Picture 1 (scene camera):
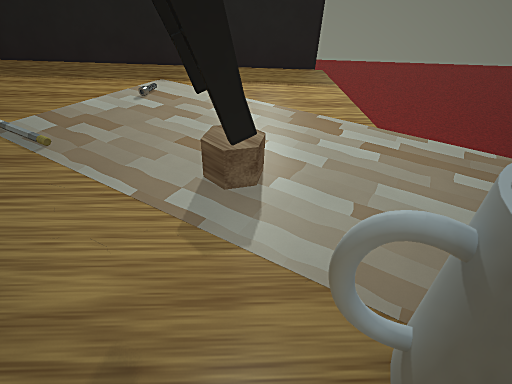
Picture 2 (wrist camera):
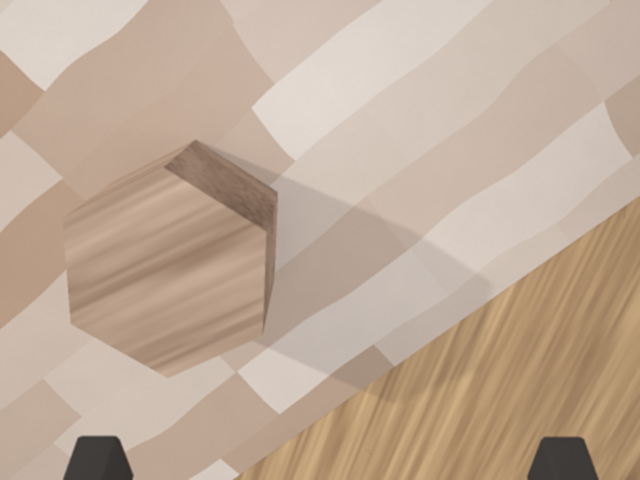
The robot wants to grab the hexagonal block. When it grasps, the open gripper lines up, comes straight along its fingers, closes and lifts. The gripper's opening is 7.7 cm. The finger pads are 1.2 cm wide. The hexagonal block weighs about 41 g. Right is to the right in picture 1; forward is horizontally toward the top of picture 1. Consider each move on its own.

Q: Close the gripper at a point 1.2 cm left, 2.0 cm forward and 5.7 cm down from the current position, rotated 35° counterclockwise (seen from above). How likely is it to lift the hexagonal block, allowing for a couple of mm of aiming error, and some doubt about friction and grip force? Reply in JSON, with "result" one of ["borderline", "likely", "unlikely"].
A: {"result": "unlikely"}

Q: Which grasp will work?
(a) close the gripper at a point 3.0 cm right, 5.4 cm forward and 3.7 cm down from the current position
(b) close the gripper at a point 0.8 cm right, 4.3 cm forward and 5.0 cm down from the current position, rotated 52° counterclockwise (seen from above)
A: (b)

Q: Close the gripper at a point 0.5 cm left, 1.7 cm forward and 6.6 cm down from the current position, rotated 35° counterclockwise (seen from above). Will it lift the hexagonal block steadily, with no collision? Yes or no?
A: No

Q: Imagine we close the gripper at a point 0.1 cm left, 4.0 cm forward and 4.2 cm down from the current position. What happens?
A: It's held firmly, and lifts cleanly.

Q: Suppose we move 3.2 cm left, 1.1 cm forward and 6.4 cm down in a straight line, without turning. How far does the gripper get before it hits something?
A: All the way

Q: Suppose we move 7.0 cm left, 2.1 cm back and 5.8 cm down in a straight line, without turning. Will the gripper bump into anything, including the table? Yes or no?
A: No

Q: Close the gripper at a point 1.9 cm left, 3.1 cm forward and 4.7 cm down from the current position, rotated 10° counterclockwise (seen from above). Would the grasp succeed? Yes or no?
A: No

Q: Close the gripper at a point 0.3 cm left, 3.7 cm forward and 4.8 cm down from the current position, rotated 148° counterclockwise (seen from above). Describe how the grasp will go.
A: It's held firmly, and lifts cleanly.

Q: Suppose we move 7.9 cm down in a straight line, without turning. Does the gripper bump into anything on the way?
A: Yes

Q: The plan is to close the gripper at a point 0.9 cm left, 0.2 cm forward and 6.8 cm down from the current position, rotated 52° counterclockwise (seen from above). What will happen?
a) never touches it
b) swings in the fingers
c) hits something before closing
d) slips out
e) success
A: a

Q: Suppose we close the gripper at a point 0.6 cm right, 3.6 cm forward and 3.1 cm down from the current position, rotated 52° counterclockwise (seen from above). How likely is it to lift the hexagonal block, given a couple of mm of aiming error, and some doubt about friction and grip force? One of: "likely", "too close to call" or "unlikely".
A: unlikely

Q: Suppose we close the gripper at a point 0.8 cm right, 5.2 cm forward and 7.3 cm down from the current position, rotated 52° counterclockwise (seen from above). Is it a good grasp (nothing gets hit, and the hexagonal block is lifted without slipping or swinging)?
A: No
